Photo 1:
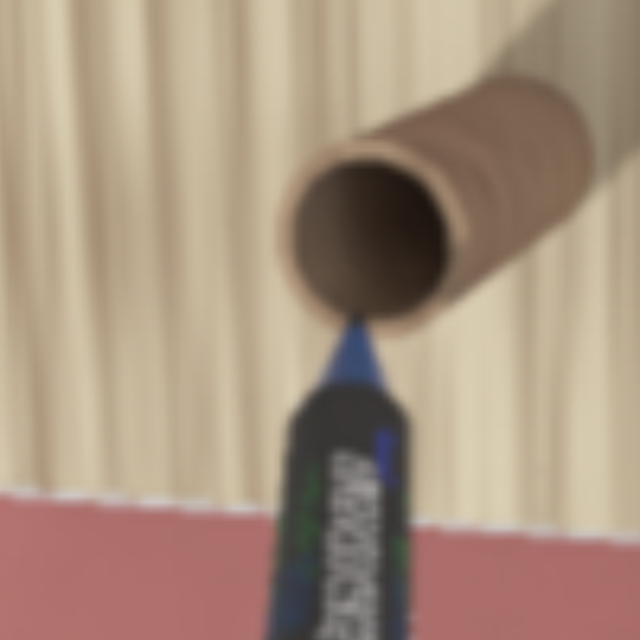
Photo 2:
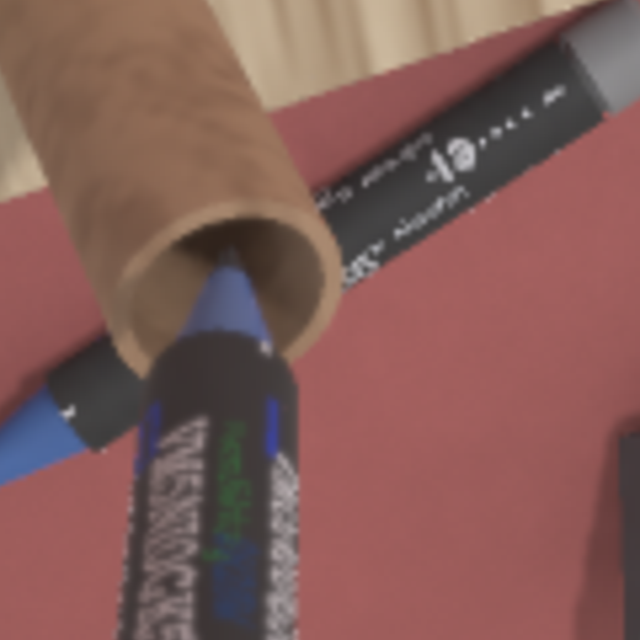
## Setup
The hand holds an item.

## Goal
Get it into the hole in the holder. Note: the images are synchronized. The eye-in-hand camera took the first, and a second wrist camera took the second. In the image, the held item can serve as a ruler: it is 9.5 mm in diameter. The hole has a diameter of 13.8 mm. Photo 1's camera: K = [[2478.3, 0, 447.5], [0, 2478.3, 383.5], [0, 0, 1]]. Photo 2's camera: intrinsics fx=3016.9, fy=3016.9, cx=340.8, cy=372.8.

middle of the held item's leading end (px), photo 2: x=229, y=253
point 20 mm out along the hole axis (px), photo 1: x=289, y=288
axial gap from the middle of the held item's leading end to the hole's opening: 2.2 mm
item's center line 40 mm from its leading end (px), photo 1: x=340, y=587
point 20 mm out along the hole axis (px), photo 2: x=319, y=490
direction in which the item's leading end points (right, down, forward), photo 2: [-0.01, -0.48, 0.88]
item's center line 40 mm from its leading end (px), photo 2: x=209, y=580
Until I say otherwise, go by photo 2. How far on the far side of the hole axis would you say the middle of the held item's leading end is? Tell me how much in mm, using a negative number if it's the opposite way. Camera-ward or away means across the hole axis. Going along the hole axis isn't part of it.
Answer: -5.5
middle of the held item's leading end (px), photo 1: x=356, y=314
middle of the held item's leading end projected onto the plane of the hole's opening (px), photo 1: x=365, y=309
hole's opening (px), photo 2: x=228, y=298
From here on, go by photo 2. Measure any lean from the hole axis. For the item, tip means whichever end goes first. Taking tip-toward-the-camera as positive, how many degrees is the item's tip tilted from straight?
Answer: -18 degrees
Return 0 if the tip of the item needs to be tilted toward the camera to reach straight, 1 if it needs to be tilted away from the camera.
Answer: 0
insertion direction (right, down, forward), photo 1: [0.27, -0.23, 0.94]
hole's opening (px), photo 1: x=370, y=241
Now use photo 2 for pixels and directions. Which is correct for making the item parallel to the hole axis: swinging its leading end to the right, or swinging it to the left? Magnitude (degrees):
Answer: left, 13°
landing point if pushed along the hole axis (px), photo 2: x=219, y=234
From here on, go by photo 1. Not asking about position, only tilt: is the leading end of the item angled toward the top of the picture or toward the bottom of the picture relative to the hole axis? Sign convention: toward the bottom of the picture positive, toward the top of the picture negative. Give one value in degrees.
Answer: -15
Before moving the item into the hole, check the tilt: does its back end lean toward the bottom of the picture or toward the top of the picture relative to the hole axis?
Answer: down
